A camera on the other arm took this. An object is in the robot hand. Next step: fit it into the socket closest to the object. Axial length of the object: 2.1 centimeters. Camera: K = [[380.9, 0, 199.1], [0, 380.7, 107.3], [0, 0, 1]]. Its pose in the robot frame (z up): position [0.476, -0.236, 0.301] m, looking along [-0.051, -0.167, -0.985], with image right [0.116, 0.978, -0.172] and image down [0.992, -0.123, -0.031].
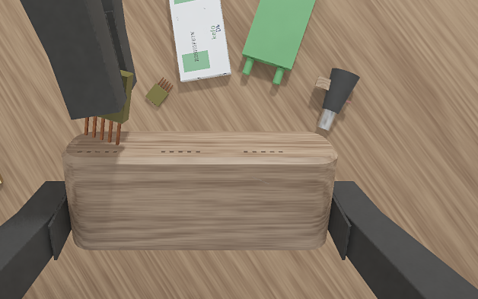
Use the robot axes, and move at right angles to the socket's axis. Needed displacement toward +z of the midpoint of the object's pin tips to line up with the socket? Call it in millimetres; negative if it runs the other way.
0.2
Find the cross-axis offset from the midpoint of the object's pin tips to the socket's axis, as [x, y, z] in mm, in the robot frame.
[-0.2, -1.4, 0.2]
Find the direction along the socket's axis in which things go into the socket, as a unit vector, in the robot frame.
[0.91, -0.17, -0.37]
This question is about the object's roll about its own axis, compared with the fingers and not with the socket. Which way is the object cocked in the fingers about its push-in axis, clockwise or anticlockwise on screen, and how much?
clockwise, 16.9°
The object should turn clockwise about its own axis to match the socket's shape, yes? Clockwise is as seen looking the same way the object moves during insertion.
no
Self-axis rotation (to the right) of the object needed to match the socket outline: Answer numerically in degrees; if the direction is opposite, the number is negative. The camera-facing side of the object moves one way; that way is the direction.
17.0
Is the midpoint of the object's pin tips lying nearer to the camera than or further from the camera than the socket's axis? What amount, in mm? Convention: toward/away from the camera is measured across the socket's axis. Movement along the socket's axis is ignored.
nearer, 0.5 mm
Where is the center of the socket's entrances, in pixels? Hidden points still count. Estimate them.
(97, 151)
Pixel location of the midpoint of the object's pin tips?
(101, 139)
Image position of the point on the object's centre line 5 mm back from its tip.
(102, 123)
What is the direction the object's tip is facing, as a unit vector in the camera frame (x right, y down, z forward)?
[-0.17, 0.92, 0.36]
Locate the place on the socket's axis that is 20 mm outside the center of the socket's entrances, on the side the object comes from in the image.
(90, 85)
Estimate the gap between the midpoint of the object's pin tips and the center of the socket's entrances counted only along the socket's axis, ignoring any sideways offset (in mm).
3.8 mm
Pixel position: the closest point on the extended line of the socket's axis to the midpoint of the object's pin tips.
(96, 139)
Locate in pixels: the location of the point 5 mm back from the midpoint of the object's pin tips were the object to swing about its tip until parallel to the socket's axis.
(99, 123)
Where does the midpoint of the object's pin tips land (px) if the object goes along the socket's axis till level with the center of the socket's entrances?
(102, 151)
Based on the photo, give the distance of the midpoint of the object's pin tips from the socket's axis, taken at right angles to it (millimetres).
1.5 mm
